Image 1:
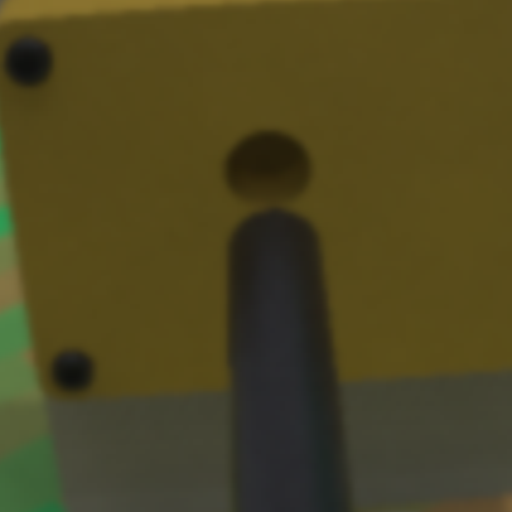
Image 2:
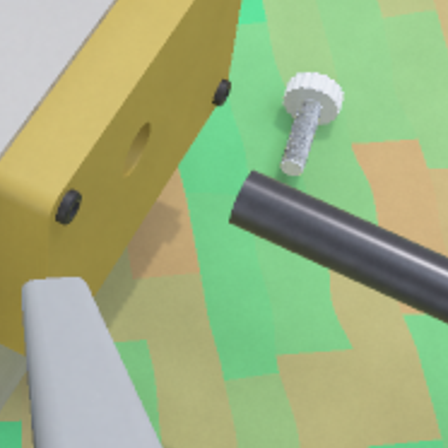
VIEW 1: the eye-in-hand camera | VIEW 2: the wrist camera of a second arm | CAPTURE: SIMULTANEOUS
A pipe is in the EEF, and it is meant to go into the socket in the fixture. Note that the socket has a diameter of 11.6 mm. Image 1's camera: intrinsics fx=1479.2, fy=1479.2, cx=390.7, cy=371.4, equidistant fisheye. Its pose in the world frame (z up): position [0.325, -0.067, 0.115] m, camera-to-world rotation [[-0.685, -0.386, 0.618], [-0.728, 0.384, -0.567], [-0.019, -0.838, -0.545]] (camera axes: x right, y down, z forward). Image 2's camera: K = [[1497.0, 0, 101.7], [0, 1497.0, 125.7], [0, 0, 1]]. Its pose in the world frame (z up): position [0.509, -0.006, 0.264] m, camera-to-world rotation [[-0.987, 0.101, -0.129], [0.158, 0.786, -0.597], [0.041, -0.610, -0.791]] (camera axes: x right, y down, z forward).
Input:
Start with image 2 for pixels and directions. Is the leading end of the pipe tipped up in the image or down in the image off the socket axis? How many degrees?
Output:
0°
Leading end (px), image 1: (274, 250)
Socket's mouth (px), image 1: (268, 170)
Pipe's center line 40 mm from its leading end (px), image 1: (288, 448)
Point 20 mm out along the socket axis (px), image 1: (272, 240)
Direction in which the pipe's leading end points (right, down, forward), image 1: [-0.10, -0.54, 0.84]
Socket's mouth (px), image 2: (136, 149)
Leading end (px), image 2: (241, 196)
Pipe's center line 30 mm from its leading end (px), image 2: (388, 263)
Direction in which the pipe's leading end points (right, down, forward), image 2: [-0.88, -0.40, 0.26]
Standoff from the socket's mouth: 22.5 mm
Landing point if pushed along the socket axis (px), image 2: (137, 149)
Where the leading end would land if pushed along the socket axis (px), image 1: (269, 170)

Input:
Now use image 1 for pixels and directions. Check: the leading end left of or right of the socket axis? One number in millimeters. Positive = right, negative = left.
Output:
0.2
